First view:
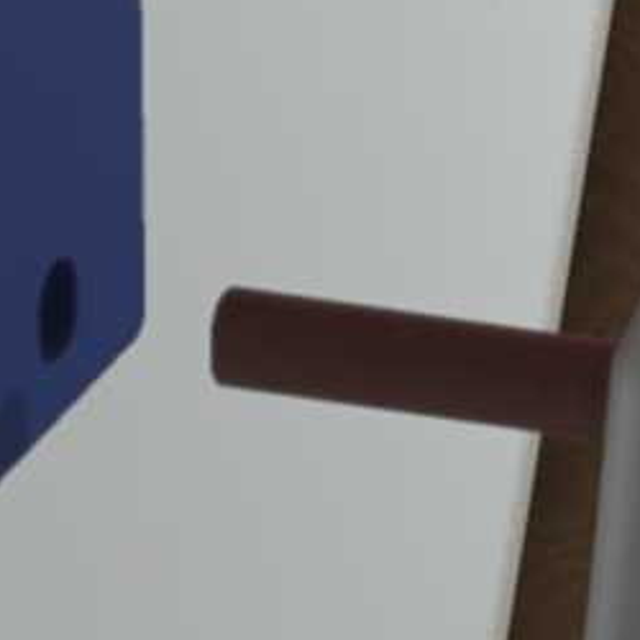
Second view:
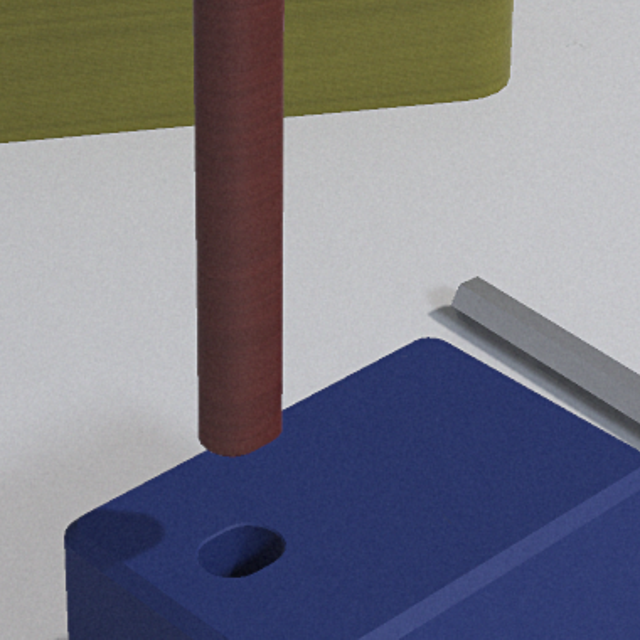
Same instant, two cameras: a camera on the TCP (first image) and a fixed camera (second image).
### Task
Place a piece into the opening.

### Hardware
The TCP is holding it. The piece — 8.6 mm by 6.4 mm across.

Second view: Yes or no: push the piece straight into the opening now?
Yes. It's lined up and straight, so guide it straight in.
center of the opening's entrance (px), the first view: (58, 311)
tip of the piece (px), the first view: (222, 335)
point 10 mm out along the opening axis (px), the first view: (179, 329)
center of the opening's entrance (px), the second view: (240, 549)
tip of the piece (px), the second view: (240, 435)
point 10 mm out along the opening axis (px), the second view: (240, 466)
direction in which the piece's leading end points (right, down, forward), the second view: [0.00, 0.90, 0.44]
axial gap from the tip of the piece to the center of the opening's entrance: 13.6 mm
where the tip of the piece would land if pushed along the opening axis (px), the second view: (240, 549)
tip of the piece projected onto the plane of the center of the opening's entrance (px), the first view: (58, 311)
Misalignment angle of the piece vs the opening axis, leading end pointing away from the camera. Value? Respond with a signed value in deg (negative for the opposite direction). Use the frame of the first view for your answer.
0
